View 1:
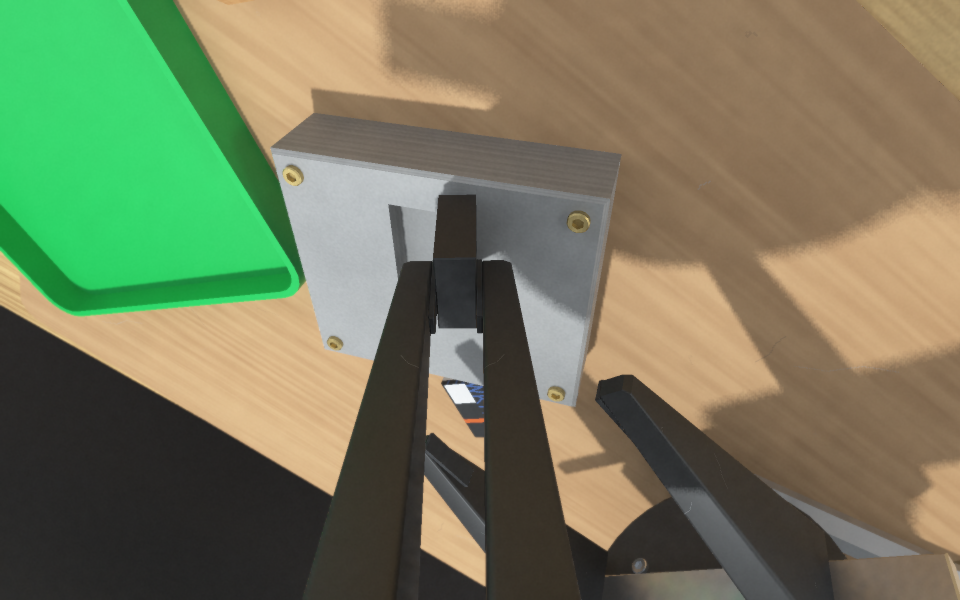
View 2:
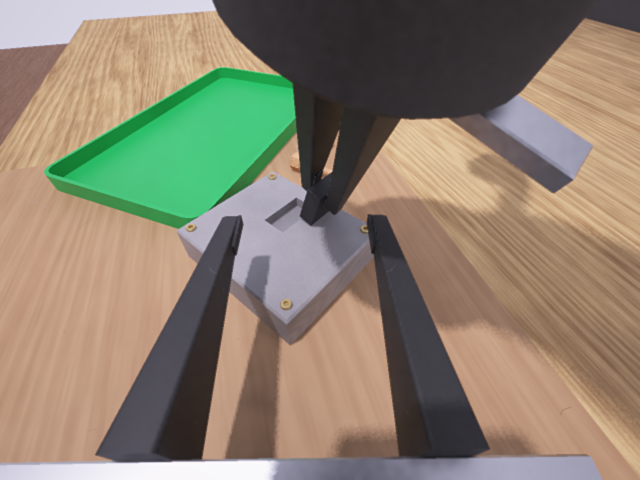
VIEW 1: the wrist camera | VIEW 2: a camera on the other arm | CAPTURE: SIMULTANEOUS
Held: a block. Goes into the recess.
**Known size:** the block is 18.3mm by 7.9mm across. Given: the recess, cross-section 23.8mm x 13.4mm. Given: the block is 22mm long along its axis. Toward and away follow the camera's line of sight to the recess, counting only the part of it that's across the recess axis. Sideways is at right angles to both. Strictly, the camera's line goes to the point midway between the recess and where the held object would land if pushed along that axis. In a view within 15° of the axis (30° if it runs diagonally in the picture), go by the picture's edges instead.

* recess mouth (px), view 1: (419, 251)
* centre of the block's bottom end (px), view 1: (458, 229)
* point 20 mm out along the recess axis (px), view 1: (385, 305)
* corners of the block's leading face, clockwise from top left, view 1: (438, 194), (476, 194), (477, 262), (442, 262)
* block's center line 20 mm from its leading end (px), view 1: (456, 289)
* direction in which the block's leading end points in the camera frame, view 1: [-0.01, -0.67, 0.74]
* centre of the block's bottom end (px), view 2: (316, 211)
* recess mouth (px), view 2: (290, 214)
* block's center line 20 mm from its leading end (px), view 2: (326, 187)
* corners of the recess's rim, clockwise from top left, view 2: (264, 220), (296, 197), (314, 208), (282, 232)
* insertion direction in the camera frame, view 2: [0.00, 0.68, 0.73]
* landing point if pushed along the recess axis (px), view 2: (316, 213)
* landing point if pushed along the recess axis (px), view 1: (460, 226)
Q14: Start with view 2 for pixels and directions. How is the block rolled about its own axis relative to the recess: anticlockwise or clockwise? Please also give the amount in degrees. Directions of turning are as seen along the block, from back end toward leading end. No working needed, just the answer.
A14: 0 degrees
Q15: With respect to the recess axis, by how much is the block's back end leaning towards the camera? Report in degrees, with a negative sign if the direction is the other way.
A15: 13
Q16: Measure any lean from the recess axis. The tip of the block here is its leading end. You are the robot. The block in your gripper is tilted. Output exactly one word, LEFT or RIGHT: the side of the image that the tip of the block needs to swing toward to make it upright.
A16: RIGHT
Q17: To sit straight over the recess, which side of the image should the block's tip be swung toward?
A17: Right
